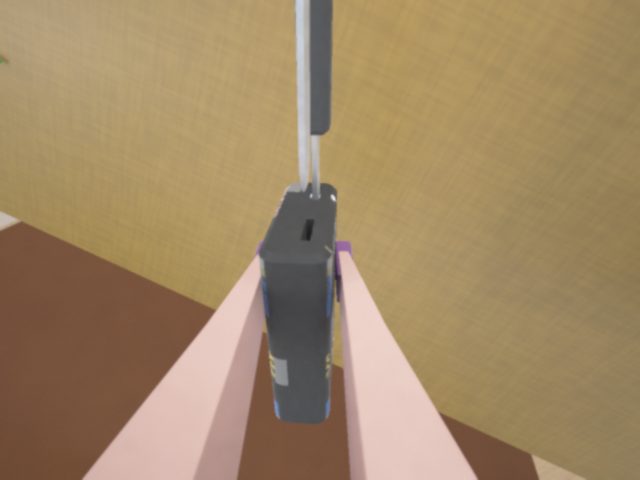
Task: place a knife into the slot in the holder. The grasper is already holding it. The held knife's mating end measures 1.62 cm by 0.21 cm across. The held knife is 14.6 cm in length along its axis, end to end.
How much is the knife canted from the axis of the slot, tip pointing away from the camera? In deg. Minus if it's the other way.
-3
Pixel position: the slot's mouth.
(308, 228)
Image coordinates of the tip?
(305, 186)
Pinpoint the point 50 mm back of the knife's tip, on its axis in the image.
(303, 25)
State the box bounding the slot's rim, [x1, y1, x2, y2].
[300, 218, 314, 240]
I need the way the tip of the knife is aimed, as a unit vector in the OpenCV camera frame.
[-0.01, 0.89, 0.46]
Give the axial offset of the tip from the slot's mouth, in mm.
15.9 mm
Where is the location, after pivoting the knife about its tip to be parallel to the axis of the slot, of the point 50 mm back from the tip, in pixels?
(301, 25)
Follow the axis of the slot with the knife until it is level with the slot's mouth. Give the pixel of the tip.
(306, 225)
